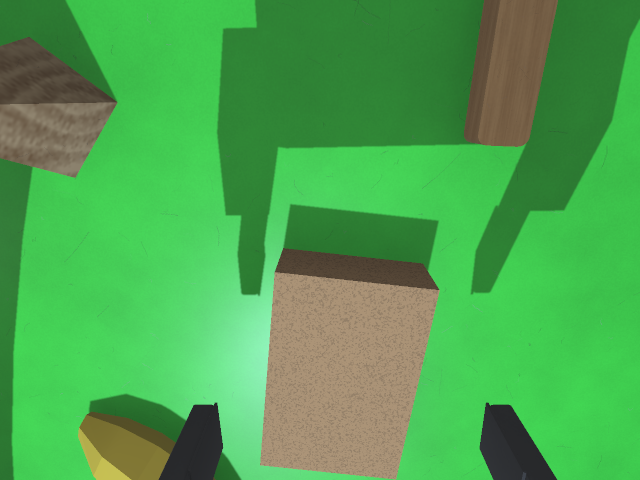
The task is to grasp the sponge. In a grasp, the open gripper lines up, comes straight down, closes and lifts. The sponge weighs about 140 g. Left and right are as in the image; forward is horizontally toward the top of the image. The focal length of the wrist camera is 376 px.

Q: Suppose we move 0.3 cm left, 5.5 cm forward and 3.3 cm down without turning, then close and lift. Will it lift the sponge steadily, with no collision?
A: No.
